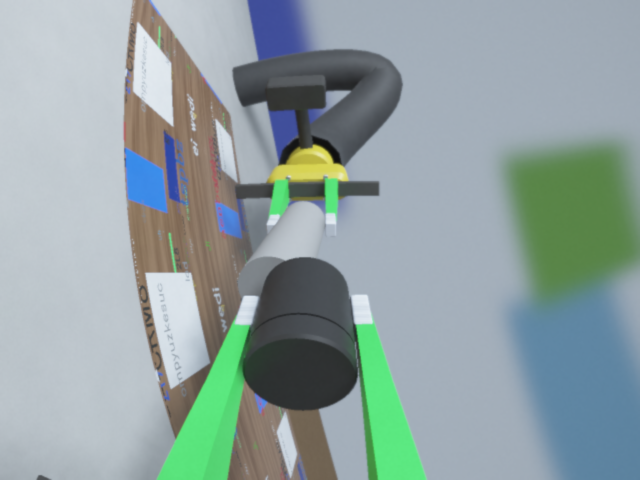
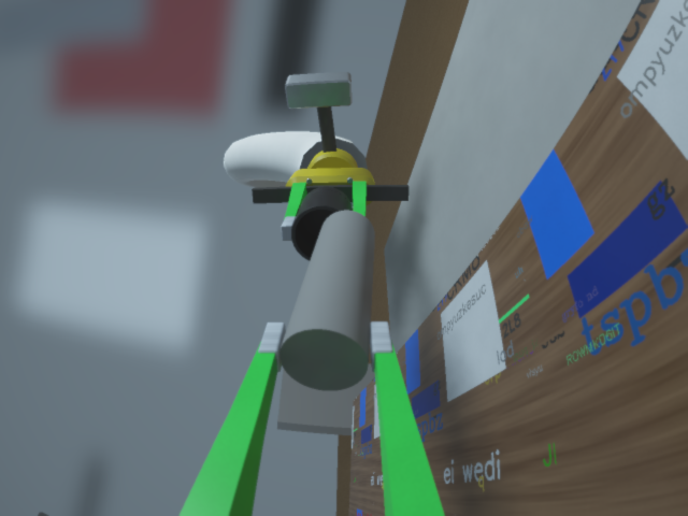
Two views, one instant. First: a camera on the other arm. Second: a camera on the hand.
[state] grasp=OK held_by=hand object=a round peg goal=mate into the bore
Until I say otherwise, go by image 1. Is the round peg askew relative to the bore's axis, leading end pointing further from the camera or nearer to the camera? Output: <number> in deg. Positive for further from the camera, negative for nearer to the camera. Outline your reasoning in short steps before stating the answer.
Leading end at (271, 289)
50 mm back along its center line: (291, 247)
If it were straight, that would be at (283, 240)
The difference has a component of 5.8 px further from the camera
At about 1.6 px/mm, that's 5.8 / 1.6 = 3.6 mm
Its tail end leans asin(3.6 / 50) = 4° that way, so its leading end points nearer to the camera
=> -4
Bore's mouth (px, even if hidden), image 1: (305, 294)
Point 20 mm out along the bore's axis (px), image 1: (307, 270)
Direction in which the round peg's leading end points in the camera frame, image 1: [-0.09, 0.34, -0.94]
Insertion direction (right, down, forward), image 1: [0.00, 0.42, -0.91]
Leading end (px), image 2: (347, 235)
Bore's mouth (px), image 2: (322, 235)
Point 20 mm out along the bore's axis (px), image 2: (319, 249)
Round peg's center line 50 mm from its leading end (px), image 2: (338, 284)
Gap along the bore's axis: 2.5 mm
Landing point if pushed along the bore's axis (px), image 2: (347, 233)
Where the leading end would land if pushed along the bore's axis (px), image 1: (271, 292)

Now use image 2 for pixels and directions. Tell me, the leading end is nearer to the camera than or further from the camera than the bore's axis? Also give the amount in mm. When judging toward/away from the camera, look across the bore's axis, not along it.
Nearer, 2.5 mm

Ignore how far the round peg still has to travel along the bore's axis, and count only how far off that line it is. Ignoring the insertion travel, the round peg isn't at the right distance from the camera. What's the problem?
It's too close to the camera.

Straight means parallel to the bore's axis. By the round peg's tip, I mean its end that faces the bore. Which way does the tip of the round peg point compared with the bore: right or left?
Right
